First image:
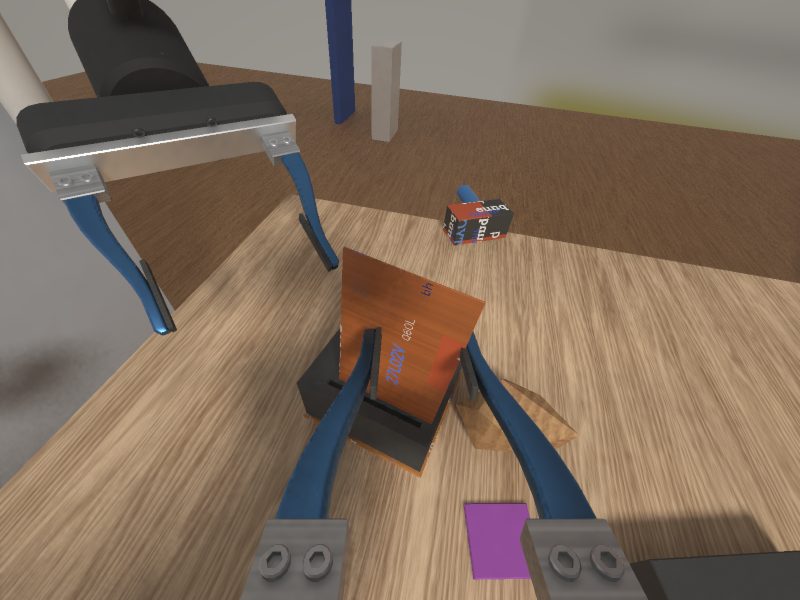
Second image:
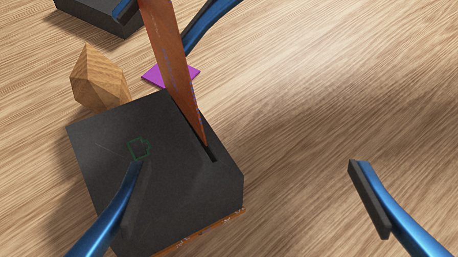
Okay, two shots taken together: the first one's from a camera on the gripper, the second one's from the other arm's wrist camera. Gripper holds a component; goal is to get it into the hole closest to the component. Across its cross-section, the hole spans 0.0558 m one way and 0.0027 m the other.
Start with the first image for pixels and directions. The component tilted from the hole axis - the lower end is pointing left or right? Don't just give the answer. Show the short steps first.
Lower end at [384, 400]
50 mm back along its center line: [397, 339]
If it were straight, that would be at [386, 342]
The difference has a component of 10.4 px right
At about 2.39 px/mm, that's 10.4 / 2.39 = 4.4 mm
Its upper end leans asin(4.4 / 50) = 5° that way, so its lower end points left
Answer: left

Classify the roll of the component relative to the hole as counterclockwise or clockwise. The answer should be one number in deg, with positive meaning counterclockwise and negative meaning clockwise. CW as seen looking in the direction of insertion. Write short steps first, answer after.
Across its lower end, its midline runs from [341, 379] to [429, 422]
Matched to the hole, that would run from [342, 379] to [428, 423]
So it's rolled about 1° counterclockwise
Answer: 1

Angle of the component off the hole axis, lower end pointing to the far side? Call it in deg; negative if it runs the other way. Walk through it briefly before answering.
If it were straight, the component would be seen about 27° from end-on
It's seen about 30° from end-on
Its upper end leans 30 - 27 = 3° to the far side, so its lower end points to the near side
Answer: -3

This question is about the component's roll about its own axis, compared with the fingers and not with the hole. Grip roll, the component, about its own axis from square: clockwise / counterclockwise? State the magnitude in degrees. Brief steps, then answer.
Across its lower end, its midline runs from [341, 379] to [429, 422]
Square in the fingers, that would run from [334, 396] to [432, 403]
So it's rolled about 24° clockwise
Answer: clockwise, 24°

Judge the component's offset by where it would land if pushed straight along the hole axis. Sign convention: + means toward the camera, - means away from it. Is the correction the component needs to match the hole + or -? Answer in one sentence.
The correction is -.

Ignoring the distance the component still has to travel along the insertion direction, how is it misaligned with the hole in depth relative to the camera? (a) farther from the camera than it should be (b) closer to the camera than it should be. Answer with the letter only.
b
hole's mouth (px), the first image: [373, 402]
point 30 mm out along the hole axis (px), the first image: [373, 372]
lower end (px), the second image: [184, 114]
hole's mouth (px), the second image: [192, 125]
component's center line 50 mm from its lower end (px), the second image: [164, 44]
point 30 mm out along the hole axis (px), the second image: [187, 89]
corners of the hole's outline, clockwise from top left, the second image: [170, 95], [174, 93], [217, 160], [212, 162]
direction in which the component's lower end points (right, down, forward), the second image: [0.10, 0.62, 0.78]
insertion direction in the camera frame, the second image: [0.01, 0.61, 0.79]
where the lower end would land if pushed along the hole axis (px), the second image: [185, 119]
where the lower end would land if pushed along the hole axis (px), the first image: [383, 404]
